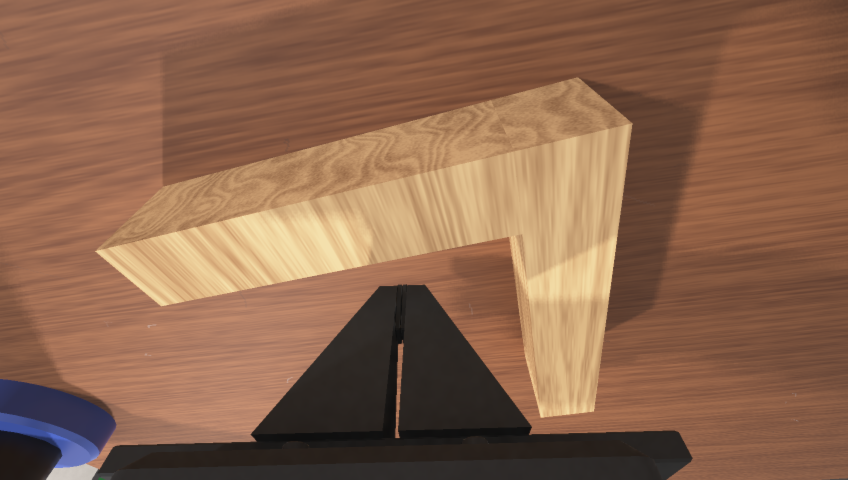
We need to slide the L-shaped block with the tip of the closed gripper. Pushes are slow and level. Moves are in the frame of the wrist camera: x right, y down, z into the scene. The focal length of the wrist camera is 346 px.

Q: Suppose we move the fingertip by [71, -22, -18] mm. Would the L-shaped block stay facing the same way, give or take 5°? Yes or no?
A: Yes

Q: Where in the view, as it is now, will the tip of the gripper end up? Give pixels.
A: [639, 227]

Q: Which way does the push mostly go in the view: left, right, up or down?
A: right

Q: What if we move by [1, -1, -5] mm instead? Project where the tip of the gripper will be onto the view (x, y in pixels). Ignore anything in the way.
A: [405, 290]

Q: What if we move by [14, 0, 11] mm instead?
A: [442, 287]

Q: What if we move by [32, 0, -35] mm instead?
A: [525, 313]

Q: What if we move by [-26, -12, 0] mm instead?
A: [328, 256]

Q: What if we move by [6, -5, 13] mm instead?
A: [420, 272]
